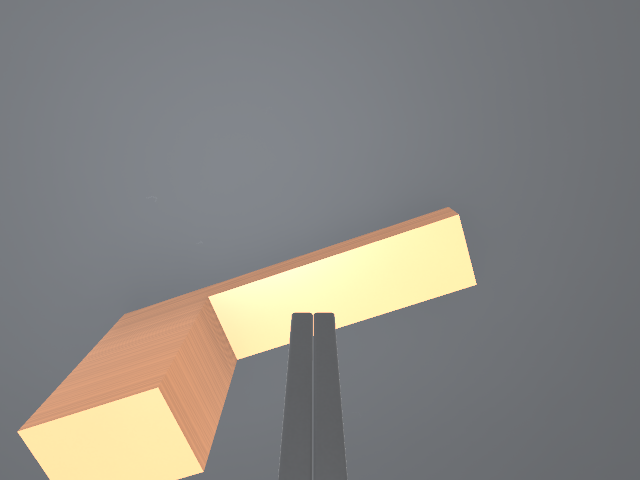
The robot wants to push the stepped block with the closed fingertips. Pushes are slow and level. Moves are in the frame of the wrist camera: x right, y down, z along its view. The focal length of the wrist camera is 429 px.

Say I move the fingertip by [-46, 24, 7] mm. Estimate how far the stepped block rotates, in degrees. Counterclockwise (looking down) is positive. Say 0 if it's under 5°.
0

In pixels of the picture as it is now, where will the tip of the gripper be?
[177, 399]

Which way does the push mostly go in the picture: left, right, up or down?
left

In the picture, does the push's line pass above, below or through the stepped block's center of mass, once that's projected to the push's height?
Through it

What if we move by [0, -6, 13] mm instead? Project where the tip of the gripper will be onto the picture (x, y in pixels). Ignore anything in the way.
[313, 305]

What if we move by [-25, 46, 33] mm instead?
[252, 428]
